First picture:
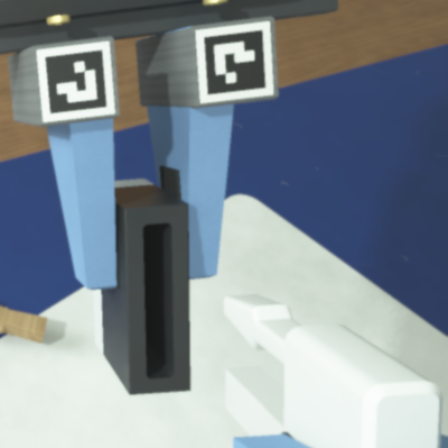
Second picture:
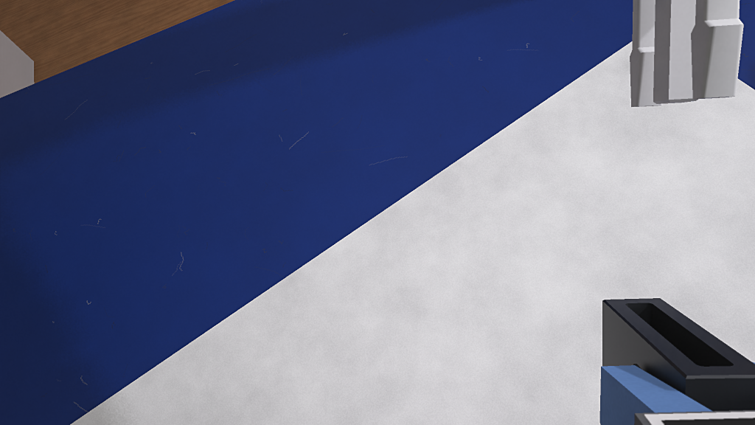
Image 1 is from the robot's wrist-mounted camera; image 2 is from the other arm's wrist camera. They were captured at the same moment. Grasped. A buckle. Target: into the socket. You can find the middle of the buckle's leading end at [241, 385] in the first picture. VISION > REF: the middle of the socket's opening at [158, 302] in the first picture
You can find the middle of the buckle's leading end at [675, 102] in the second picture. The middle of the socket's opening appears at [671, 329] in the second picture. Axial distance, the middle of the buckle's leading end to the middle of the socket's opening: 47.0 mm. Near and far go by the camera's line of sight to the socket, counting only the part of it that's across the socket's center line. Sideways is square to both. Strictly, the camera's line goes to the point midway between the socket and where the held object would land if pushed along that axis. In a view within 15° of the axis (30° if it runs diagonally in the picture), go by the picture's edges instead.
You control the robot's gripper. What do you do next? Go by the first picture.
It's lined up and straight, so push it straight in.
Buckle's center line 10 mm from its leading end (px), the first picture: [266, 411]
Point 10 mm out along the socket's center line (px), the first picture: [172, 316]
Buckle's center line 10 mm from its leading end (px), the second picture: [677, 50]
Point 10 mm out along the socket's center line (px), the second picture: [672, 283]
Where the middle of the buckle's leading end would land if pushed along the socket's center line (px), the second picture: [671, 329]
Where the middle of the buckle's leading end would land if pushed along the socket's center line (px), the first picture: [158, 302]

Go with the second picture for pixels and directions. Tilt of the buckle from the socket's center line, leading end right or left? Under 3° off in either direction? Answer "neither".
neither

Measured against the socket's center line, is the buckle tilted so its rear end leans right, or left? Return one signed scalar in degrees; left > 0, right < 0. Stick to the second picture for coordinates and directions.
-0.4
